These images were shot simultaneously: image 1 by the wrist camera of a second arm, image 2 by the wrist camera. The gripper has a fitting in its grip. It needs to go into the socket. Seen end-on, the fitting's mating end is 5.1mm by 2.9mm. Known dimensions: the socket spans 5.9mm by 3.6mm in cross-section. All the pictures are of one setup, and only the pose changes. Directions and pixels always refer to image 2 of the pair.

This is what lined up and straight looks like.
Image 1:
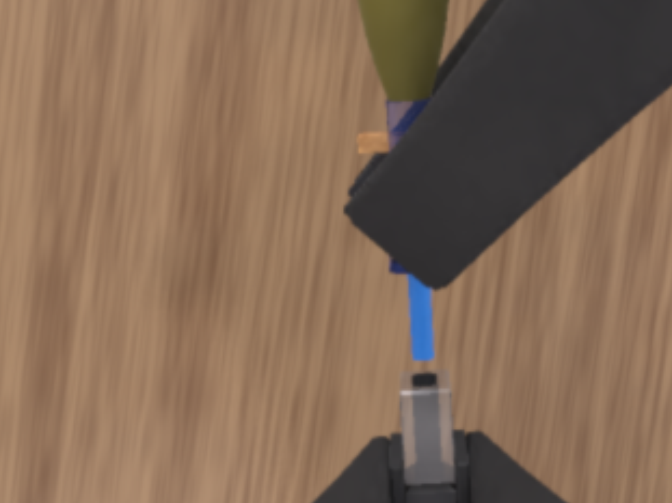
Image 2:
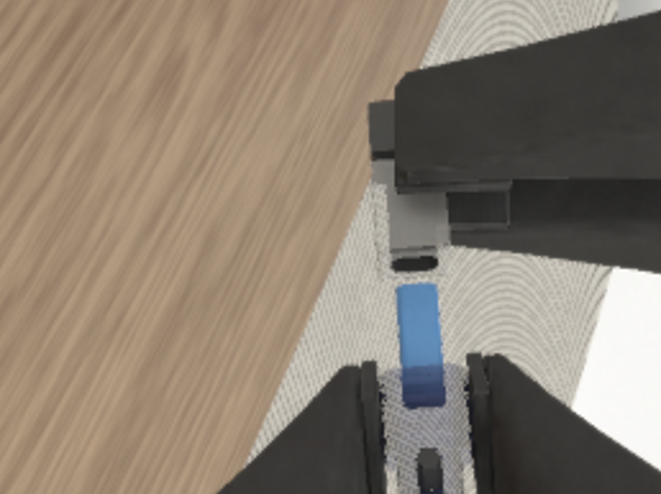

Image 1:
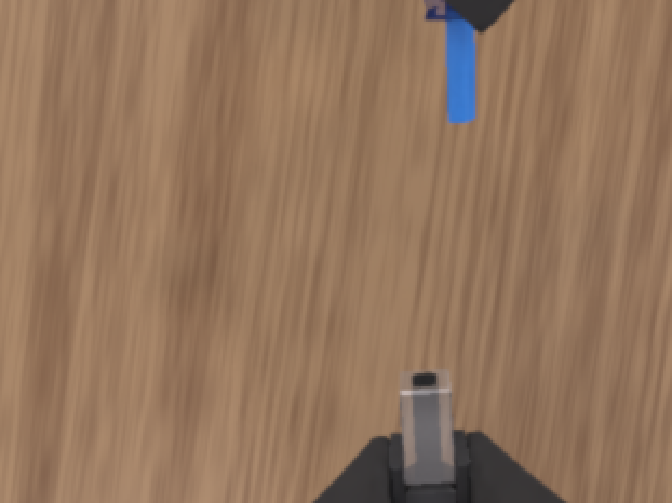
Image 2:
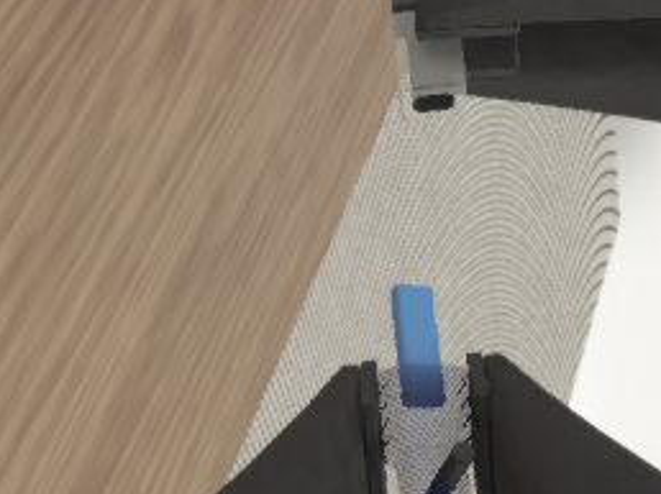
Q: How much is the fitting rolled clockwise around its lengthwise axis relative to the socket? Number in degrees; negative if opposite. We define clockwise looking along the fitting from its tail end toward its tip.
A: +16
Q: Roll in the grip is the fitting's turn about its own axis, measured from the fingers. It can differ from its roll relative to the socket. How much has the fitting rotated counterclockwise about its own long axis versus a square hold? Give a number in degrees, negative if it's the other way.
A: -16
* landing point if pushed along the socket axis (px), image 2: [392, 75]
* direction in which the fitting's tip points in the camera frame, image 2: [-0.07, -0.89, 0.45]
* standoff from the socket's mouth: 33 mm

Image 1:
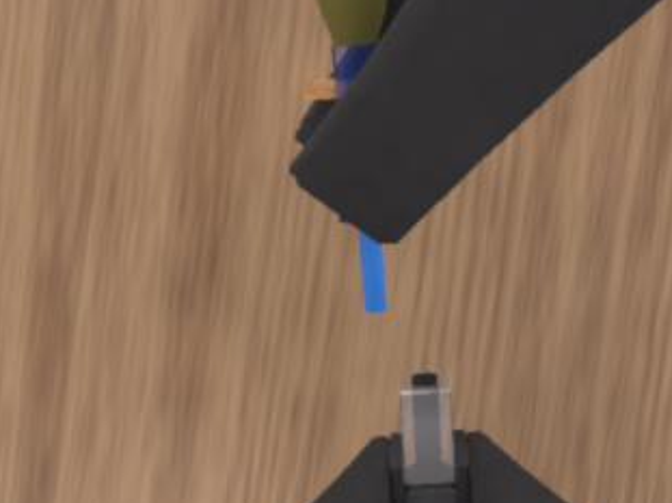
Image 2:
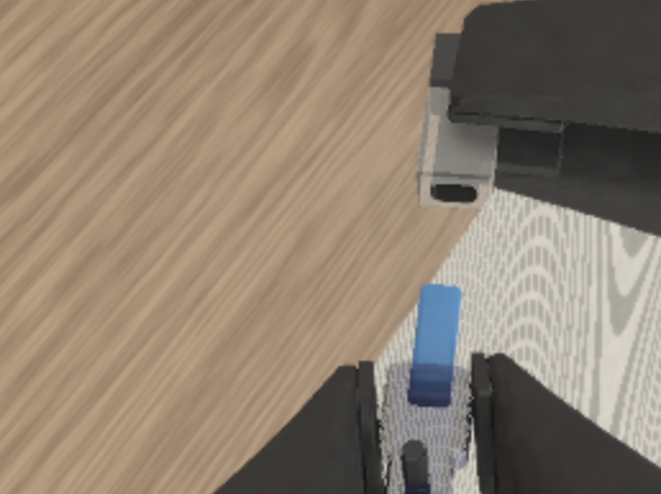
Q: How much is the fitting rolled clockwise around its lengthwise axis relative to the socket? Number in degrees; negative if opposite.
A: -1
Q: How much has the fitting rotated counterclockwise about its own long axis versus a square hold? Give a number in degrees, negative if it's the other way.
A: 0
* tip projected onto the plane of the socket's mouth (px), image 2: [449, 221]
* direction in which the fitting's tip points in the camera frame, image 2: [0.14, -0.89, 0.44]
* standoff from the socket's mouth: 10 mm

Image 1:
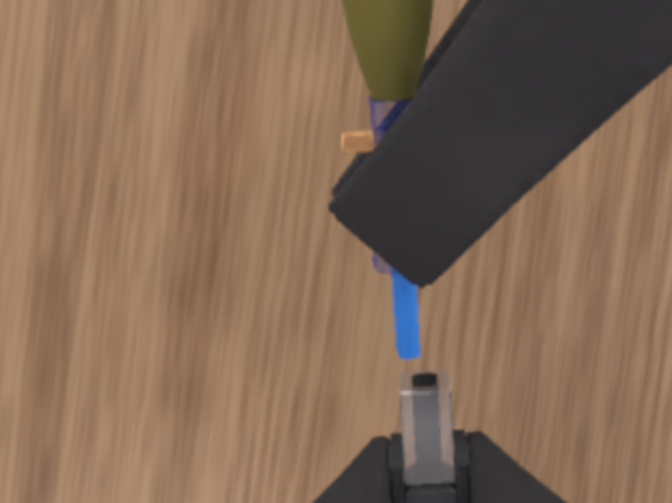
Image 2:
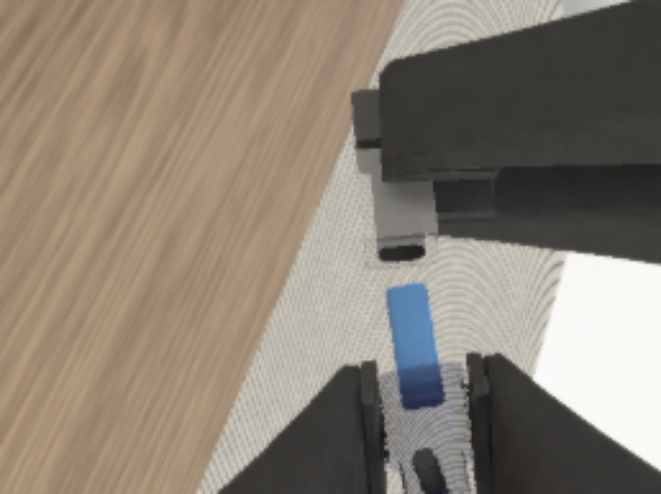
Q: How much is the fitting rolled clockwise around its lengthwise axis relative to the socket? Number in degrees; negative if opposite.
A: -7
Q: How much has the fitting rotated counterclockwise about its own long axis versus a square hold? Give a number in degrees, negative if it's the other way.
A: +6
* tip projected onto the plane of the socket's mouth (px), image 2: [403, 262]
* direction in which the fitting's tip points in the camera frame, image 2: [-0.10, -0.90, 0.43]
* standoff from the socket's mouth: 4 mm

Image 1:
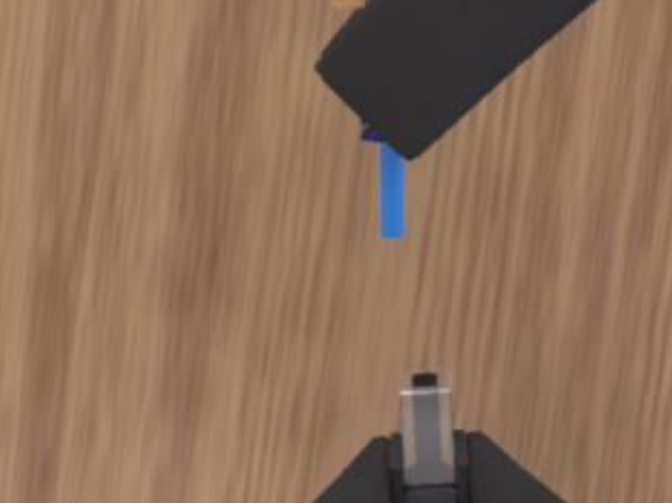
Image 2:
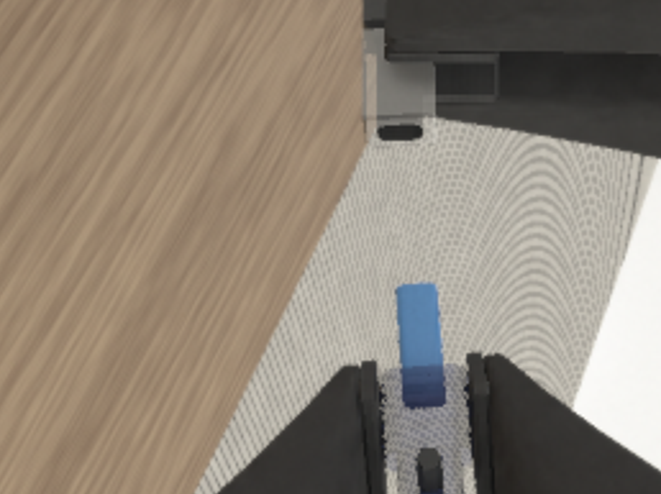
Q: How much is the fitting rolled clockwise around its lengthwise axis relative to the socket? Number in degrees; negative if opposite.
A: 0
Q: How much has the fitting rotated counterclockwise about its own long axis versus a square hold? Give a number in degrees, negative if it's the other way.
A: 0
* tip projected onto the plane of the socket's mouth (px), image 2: [413, 145]
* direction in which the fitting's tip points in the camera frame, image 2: [-0.03, -0.91, 0.42]
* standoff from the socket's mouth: 21 mm

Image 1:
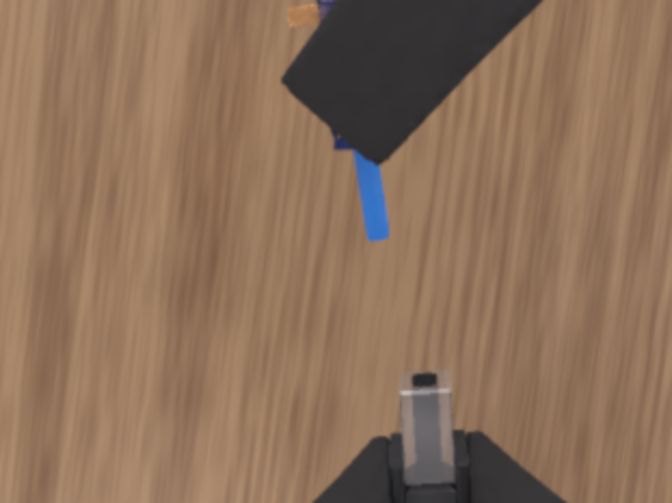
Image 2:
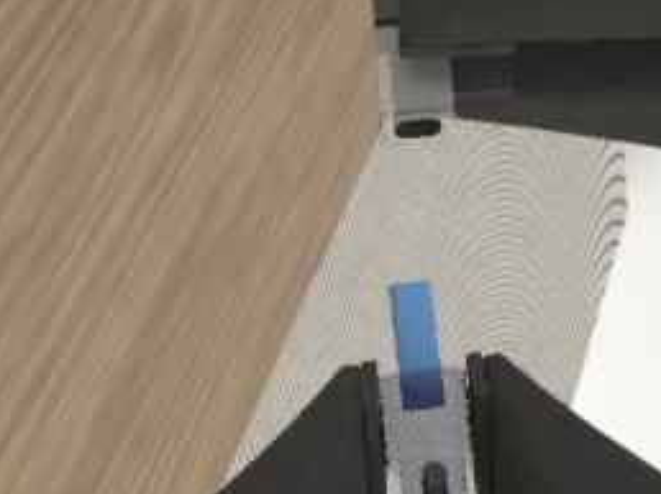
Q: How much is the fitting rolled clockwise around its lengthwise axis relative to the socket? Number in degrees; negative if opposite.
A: 0
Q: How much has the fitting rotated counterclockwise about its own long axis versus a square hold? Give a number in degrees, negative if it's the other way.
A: 0
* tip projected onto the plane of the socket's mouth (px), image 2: [400, 154]
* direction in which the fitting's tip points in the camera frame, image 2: [-0.09, -0.93, 0.35]
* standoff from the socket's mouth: 20 mm
